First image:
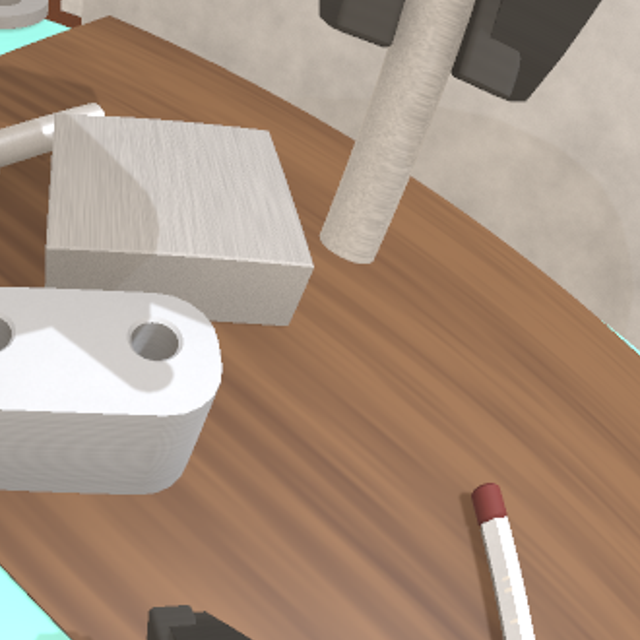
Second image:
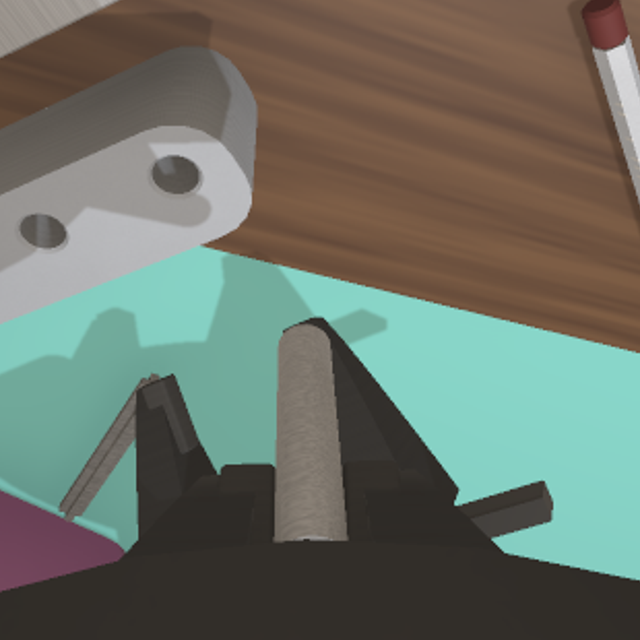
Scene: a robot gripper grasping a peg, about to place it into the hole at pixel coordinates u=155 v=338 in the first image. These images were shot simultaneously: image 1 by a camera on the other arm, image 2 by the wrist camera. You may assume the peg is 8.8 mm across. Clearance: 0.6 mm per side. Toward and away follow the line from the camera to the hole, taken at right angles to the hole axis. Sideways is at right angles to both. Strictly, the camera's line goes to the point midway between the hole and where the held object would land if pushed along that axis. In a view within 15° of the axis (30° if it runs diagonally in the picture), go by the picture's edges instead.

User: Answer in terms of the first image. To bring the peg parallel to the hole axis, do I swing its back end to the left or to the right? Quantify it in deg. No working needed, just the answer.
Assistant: 1 deg left
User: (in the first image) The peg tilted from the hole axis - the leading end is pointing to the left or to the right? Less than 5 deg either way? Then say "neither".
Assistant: neither
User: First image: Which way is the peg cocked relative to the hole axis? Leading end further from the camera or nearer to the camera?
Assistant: nearer
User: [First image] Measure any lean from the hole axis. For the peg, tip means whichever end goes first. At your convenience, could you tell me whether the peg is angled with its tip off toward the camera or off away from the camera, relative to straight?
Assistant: Toward
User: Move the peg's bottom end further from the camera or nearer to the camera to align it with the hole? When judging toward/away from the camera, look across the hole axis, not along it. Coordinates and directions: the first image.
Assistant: further
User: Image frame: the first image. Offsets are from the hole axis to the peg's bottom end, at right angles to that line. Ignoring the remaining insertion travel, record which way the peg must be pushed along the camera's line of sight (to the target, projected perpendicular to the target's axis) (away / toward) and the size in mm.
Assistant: Away, 6.0 mm
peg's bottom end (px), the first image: (346, 247)
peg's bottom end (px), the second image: (304, 347)
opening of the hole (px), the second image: (175, 177)
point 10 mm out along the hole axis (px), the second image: (169, 207)
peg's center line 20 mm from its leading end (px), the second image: (306, 424)
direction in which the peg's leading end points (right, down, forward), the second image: [-0.03, -0.37, 0.93]
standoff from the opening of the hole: 42.8 mm
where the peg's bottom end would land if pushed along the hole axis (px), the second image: (301, 193)
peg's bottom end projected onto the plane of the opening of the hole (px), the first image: (268, 406)
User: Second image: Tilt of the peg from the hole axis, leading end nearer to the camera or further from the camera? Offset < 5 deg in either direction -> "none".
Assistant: further
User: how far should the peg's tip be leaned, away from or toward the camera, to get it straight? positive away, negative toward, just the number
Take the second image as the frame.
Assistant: -15°
